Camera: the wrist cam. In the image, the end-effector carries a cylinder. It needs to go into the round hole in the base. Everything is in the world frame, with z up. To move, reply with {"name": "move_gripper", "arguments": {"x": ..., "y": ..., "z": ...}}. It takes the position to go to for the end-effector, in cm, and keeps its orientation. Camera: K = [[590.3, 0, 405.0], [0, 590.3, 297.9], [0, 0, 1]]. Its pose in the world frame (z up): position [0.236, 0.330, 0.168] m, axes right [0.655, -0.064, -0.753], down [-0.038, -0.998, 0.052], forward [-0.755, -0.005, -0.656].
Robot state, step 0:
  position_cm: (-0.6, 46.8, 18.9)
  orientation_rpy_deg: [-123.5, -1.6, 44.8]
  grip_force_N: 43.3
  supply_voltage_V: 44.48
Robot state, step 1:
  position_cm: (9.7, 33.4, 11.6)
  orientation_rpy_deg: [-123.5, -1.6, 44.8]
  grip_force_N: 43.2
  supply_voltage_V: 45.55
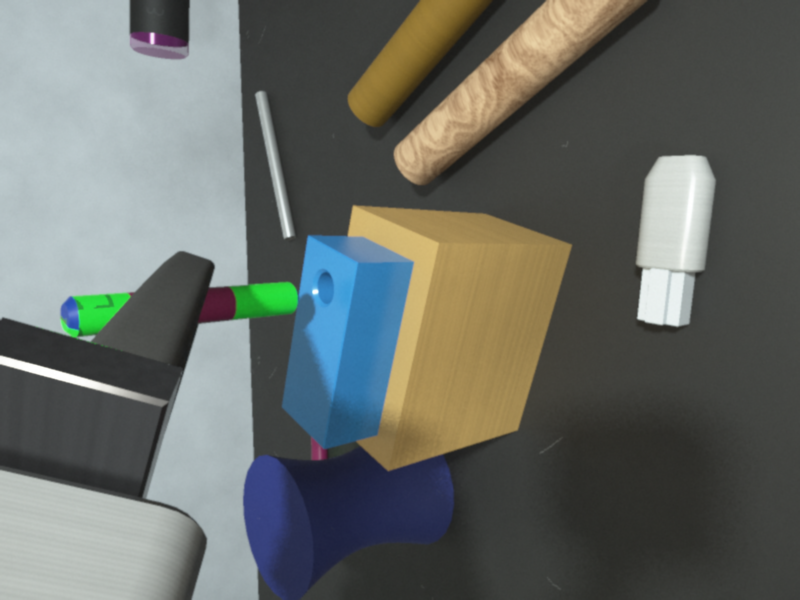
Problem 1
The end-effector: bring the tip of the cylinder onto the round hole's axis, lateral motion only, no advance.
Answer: {"name": "move_gripper", "arguments": {"x": 9.9, "y": 33.6, "z": 11.6}}
